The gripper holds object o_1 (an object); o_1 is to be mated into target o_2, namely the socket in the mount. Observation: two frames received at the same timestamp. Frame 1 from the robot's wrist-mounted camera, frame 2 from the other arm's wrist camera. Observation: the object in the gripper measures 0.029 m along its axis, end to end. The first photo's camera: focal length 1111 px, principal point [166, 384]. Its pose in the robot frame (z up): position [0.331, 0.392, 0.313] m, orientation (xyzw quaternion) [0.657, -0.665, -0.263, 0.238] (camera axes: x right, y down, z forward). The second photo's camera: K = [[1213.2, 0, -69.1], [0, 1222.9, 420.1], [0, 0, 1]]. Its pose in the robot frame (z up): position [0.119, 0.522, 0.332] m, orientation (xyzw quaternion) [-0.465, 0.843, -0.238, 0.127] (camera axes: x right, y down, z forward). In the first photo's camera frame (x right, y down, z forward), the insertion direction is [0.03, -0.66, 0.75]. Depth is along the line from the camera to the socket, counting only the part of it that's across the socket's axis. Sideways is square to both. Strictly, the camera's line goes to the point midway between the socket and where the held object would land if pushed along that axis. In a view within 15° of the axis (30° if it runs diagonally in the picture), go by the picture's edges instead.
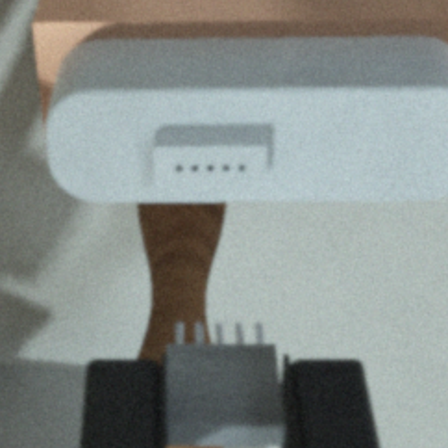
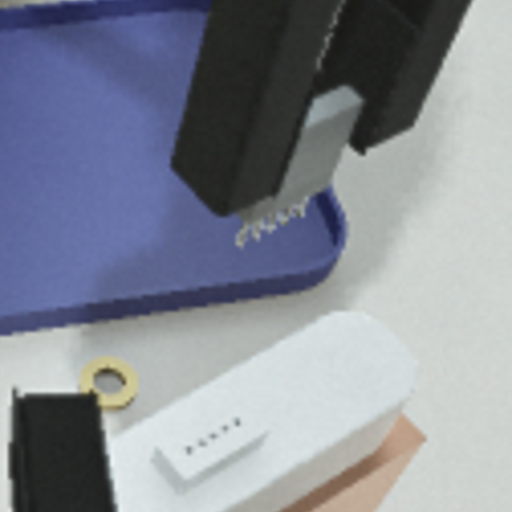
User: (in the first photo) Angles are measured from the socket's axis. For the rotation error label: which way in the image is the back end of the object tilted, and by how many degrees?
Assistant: Right, 2°

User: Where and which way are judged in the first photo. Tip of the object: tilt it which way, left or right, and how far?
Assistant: 2° to the right
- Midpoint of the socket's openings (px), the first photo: [210, 168]
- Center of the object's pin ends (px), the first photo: [218, 325]
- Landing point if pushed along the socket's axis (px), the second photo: [200, 412]

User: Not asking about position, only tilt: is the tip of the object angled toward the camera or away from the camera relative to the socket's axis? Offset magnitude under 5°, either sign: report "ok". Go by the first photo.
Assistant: ok
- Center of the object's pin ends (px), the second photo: [268, 229]
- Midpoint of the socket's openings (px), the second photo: [213, 435]

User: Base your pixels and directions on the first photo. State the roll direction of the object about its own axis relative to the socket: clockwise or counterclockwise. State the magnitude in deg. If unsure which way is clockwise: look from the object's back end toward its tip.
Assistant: Clockwise, 1°
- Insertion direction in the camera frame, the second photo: [-0.01, 0.52, 0.85]
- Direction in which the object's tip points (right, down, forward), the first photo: [0.00, -0.65, 0.76]
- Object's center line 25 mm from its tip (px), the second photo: [306, 127]
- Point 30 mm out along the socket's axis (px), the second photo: [243, 361]

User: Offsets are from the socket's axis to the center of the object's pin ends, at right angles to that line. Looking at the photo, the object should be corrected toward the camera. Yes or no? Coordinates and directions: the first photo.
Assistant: No
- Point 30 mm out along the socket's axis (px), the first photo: [210, 245]
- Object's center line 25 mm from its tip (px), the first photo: [224, 421]
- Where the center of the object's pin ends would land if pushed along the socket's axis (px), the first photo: [217, 143]

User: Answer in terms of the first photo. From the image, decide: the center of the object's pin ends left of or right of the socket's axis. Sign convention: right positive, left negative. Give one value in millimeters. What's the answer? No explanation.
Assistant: 1.5
